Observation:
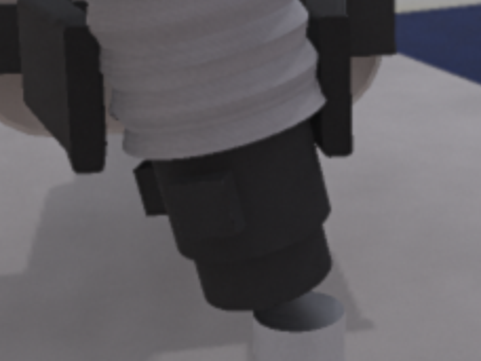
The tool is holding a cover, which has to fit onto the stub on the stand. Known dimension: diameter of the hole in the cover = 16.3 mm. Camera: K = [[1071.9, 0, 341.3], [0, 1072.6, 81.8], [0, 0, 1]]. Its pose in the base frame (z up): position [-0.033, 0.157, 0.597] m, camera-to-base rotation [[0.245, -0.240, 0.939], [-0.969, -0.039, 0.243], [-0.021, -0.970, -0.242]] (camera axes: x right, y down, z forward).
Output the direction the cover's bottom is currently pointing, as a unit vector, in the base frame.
[0.07, -0.19, -0.98]
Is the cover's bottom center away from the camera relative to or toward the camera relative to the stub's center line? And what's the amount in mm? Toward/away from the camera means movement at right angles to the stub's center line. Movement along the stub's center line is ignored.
away, 3 mm
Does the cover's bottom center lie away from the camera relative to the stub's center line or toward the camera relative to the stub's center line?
away
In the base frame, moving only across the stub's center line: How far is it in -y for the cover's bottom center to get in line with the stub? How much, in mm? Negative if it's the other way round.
6
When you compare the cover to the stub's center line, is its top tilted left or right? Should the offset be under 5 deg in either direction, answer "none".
left
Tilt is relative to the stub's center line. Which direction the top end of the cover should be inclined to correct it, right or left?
It should be inclined to the right.
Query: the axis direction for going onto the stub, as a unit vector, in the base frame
[0.00, 0.00, -1.00]
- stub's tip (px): [298, 310]
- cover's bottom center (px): [268, 279]
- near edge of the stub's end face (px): [300, 332]
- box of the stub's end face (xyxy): [253, 291, 344, 332]
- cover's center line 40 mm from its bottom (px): [207, 52]
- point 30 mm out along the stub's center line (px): [292, 136]
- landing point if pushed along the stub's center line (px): [269, 302]
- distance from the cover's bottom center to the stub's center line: 6 mm
